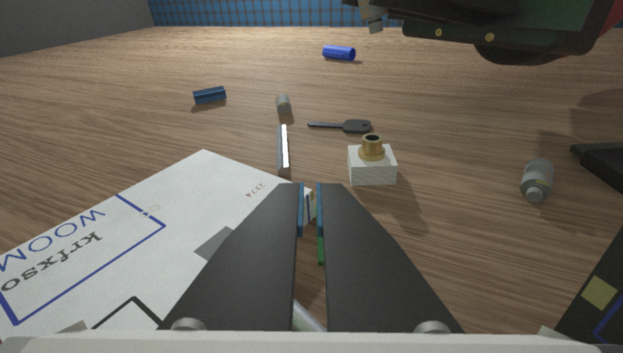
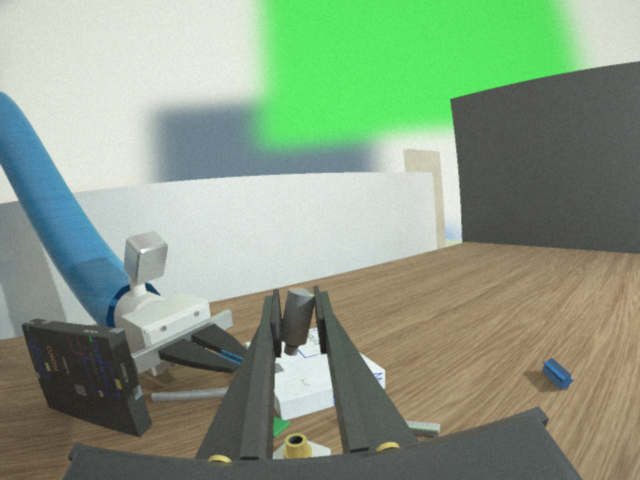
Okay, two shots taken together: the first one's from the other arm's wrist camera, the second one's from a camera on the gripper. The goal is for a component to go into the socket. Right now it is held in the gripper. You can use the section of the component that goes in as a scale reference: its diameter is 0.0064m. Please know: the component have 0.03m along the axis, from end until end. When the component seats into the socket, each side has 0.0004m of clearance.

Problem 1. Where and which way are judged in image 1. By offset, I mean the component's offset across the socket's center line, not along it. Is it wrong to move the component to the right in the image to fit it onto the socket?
No
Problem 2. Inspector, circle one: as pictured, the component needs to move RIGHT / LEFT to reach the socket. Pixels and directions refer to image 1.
Right
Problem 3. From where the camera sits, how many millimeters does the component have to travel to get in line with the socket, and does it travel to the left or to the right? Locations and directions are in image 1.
1 mm, to the right
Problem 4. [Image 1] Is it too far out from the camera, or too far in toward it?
Too far out from the camera, 4 mm.
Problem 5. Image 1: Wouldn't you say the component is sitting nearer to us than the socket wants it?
No
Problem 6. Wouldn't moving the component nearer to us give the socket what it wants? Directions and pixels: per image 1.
Yes
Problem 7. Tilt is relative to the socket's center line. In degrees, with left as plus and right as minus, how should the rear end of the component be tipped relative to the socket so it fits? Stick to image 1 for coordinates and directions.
-12°
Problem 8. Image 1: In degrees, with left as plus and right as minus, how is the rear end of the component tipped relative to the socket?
+12°
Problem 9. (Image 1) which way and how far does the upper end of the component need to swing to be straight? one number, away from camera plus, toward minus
-11°
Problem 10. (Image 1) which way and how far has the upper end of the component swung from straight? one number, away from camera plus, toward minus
+11°
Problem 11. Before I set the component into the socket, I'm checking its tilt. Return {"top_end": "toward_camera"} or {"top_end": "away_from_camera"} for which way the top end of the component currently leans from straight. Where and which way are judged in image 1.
{"top_end": "away_from_camera"}
